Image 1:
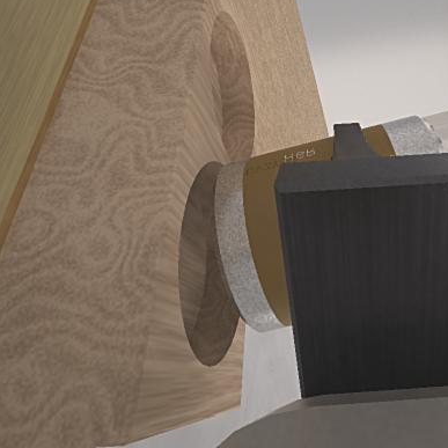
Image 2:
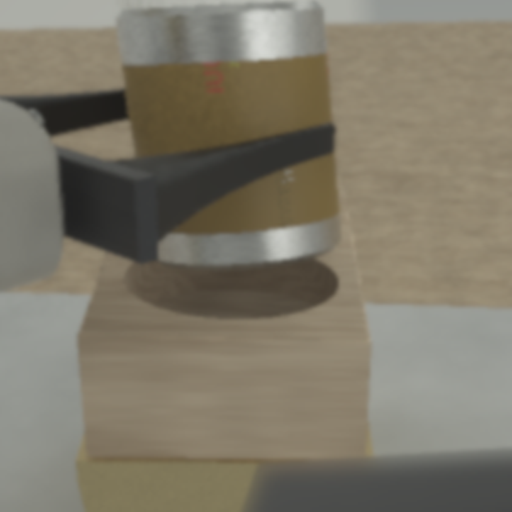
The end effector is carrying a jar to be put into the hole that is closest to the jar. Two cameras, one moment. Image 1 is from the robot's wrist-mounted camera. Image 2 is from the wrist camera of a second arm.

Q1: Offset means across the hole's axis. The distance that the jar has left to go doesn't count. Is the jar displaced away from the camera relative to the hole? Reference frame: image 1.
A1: Yes

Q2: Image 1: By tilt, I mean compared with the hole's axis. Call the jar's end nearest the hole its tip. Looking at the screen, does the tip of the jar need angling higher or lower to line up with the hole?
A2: Higher

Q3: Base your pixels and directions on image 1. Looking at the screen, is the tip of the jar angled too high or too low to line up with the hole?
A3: Too low

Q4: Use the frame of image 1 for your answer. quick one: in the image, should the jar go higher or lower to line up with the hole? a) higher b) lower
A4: b

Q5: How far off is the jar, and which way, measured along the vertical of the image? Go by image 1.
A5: 3.3 mm toward the top

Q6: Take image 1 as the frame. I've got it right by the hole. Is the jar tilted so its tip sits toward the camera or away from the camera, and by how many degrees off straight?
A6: Tip away from the camera, 3°

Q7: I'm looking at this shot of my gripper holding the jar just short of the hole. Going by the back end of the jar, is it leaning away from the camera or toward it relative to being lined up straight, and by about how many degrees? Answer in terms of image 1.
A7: Toward the camera, 3°
